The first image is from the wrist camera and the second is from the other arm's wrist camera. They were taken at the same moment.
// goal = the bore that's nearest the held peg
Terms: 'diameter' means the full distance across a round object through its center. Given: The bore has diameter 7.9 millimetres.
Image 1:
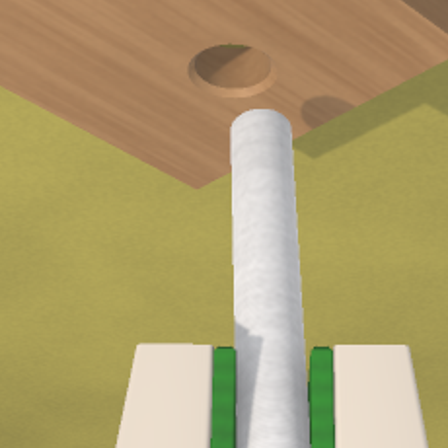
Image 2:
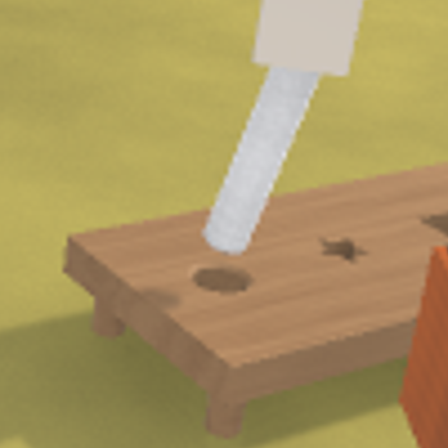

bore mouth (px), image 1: (232, 71)
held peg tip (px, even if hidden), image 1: (260, 126)
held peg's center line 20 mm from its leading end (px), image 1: (267, 280)
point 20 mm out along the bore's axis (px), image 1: (228, 241)
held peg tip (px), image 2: (223, 243)
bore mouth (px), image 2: (220, 277)
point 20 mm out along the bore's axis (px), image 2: (243, 144)
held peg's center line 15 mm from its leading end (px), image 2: (263, 148)
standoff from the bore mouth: 6.6 mm
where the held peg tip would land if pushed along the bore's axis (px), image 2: (215, 286)
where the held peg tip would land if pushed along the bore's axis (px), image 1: (261, 73)

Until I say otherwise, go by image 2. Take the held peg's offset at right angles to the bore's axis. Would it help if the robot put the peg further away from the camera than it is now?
Yes

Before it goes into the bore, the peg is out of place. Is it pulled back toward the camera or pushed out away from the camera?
Pulled back

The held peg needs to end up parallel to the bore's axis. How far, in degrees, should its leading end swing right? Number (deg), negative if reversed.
+11.2

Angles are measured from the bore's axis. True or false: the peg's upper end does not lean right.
false

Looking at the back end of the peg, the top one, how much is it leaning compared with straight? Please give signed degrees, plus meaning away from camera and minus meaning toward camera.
-2.7°
